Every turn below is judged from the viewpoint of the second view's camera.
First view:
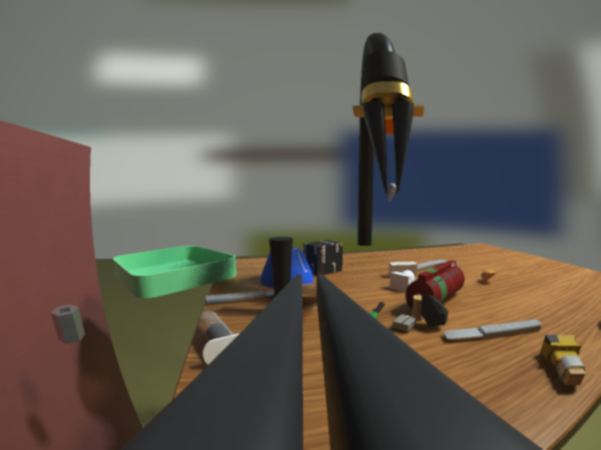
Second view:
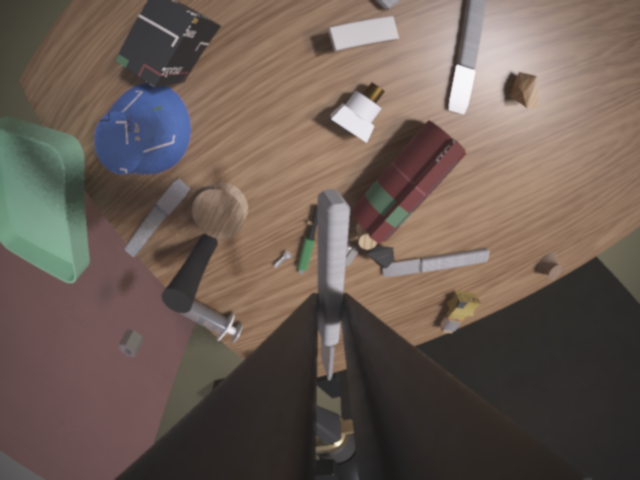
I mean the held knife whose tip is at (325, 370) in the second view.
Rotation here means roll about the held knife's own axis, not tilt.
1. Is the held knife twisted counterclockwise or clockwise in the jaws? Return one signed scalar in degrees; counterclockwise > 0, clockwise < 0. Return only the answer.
16
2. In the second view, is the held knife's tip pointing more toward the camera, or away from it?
Away
